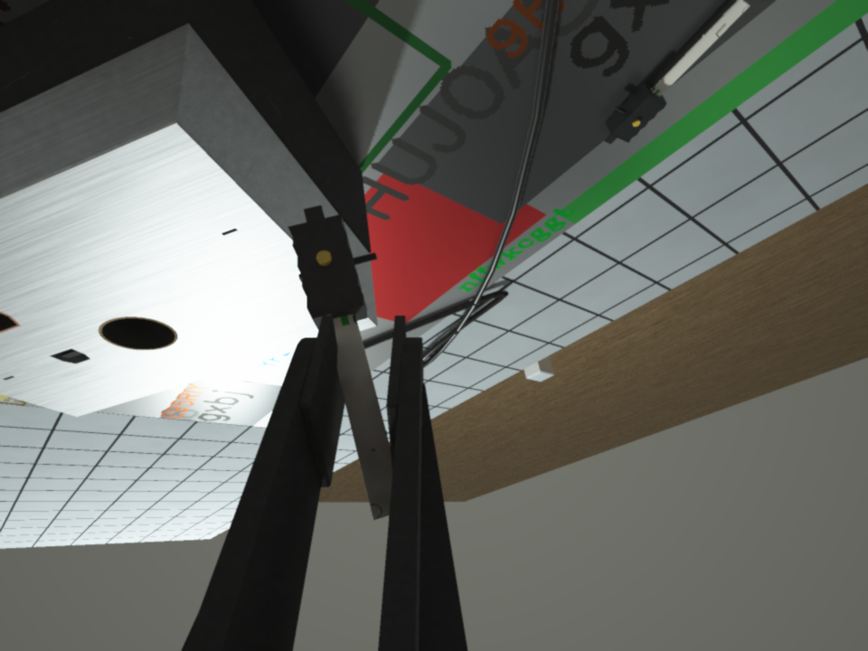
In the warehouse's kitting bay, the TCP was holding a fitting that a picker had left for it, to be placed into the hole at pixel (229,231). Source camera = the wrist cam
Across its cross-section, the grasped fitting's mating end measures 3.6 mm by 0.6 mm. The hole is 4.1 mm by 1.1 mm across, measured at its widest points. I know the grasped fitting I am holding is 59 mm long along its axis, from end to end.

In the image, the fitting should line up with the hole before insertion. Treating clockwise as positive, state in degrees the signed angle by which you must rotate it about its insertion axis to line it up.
-18°
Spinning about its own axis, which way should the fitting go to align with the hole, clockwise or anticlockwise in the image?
It should go anticlockwise.
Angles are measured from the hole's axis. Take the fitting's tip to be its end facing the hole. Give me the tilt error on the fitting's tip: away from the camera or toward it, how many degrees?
Toward the camera, 7°
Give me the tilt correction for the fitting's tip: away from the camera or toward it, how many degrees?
Away from the camera, 7°
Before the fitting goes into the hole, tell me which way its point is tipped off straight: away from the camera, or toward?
Toward
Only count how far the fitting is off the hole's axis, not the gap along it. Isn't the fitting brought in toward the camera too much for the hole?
Yes
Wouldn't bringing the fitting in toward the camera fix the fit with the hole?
No
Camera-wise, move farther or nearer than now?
Farther
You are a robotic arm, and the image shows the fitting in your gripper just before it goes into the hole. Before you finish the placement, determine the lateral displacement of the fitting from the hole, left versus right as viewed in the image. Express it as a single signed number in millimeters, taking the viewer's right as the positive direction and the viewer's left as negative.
+16.9 mm
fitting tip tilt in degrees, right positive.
-10
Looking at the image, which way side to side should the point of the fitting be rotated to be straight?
Right
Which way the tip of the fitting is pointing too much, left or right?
It points too much to the left.
